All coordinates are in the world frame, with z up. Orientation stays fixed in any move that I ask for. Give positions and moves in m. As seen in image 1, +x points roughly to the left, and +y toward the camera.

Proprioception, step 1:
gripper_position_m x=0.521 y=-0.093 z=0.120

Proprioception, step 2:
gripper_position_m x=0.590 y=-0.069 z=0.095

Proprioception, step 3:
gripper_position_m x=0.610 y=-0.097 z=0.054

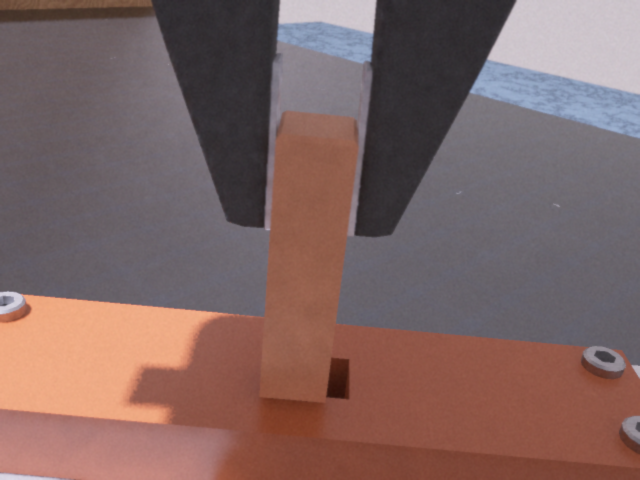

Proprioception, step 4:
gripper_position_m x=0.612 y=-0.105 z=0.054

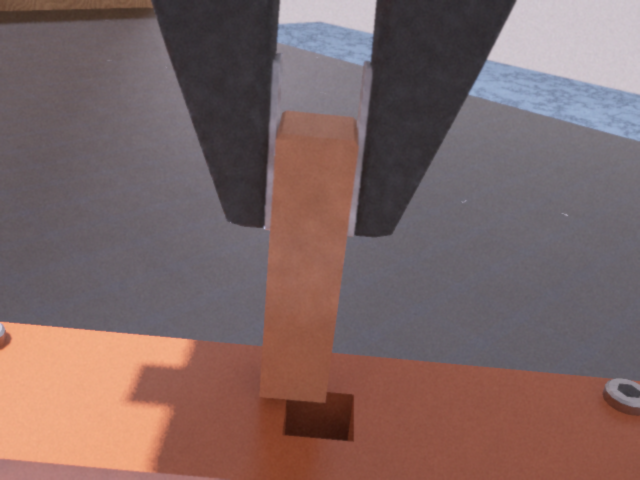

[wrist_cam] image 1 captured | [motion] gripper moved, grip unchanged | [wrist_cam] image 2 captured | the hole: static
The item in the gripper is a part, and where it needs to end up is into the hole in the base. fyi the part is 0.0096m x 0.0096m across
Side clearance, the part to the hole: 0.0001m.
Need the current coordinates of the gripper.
x=0.612 y=-0.105 z=0.054
